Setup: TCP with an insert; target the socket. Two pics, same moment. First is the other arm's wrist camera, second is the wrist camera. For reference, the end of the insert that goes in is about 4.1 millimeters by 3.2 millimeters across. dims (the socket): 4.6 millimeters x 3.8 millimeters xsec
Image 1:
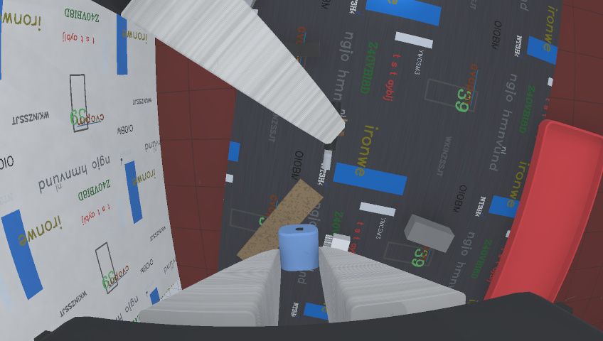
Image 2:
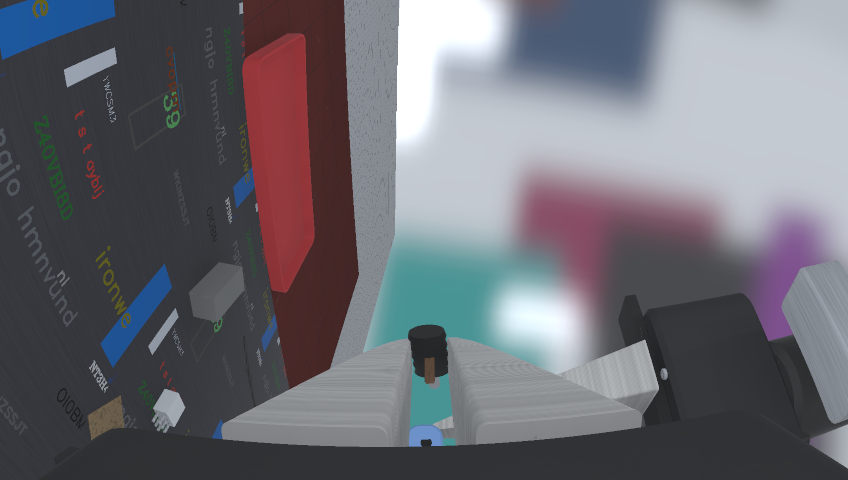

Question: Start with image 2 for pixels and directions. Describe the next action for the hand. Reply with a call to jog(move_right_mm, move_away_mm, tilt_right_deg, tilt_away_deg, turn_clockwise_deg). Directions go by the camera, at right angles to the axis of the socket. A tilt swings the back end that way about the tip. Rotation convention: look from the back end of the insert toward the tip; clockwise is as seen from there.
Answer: jog(-5.3, -12.8, 2, -10, 0)
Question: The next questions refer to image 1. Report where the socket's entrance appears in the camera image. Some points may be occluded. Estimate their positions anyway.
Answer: [300, 229]
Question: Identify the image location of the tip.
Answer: [326, 169]
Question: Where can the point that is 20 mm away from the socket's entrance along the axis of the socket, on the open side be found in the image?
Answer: [298, 187]
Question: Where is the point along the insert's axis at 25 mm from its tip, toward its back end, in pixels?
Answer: [334, 113]
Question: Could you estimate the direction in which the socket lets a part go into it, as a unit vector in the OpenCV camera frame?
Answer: [0.05, 0.99, 0.15]
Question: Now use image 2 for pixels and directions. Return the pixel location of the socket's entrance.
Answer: [426, 442]
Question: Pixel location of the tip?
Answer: [434, 384]
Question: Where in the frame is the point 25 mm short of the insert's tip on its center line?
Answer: [427, 340]
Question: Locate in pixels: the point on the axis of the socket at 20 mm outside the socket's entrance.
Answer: [423, 426]
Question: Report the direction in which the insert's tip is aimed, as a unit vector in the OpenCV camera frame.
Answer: [0.10, 0.79, 0.61]
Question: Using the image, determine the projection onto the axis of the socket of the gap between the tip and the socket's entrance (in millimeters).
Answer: 28.5 mm
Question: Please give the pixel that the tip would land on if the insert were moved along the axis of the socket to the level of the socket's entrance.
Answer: [436, 412]
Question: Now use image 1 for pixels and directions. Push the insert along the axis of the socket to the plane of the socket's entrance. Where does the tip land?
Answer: [328, 230]
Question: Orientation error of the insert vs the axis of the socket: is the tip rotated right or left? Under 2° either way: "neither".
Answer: Left
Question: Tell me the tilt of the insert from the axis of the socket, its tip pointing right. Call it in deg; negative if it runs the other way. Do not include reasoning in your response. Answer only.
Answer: -10
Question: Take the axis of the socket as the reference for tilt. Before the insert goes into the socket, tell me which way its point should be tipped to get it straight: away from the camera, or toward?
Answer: Away
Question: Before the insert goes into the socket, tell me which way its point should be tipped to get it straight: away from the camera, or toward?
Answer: Away
